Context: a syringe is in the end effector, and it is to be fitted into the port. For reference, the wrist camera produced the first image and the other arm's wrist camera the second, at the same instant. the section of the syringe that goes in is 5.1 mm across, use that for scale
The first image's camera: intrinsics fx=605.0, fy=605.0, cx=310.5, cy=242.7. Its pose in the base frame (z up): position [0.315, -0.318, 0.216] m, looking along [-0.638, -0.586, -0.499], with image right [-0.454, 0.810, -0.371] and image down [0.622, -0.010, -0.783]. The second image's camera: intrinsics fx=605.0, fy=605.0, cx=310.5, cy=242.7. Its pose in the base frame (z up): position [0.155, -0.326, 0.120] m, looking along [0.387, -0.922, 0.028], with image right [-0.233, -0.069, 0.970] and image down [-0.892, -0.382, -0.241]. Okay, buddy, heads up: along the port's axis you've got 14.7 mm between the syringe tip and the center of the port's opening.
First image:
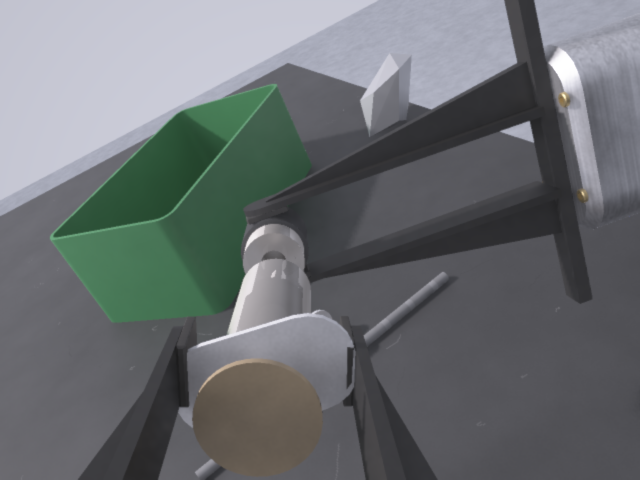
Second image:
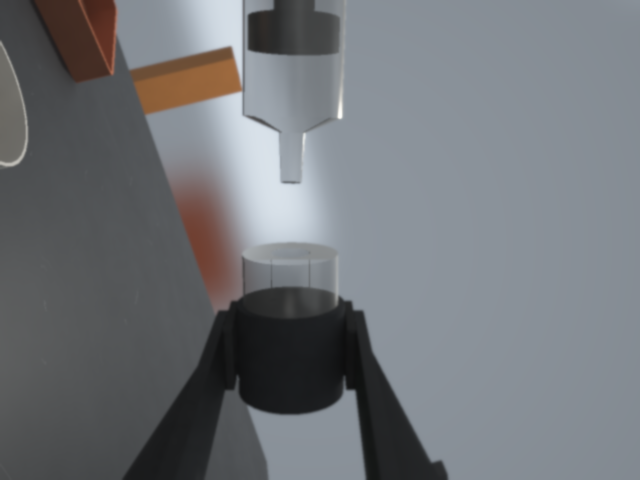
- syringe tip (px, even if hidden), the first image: x=278, y=276
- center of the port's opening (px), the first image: x=273, y=262
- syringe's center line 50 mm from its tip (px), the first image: x=267, y=354
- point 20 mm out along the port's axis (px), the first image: x=271, y=285
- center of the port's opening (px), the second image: x=290, y=252
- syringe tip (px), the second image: x=291, y=182
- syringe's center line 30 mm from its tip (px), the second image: x=293, y=21
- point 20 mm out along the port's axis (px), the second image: x=289, y=154
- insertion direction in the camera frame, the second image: [0.00, 0.97, 0.22]
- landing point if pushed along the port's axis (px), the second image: x=291, y=255
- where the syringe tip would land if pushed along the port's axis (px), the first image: x=279, y=259
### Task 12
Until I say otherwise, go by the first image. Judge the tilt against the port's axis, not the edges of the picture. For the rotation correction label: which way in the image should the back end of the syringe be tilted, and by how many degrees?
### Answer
Right, 2°
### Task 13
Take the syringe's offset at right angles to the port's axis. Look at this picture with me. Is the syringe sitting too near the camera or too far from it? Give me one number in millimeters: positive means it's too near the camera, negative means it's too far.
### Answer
+1.1 mm
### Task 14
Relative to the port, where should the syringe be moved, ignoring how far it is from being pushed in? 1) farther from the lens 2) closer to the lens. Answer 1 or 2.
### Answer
1
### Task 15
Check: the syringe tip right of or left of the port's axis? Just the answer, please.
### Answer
right
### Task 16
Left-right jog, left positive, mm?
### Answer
1.7 mm
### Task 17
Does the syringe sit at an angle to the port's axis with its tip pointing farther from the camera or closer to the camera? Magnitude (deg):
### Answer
farther, 1 degree
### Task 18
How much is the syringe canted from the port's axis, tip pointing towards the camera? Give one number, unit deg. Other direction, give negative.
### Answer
-1
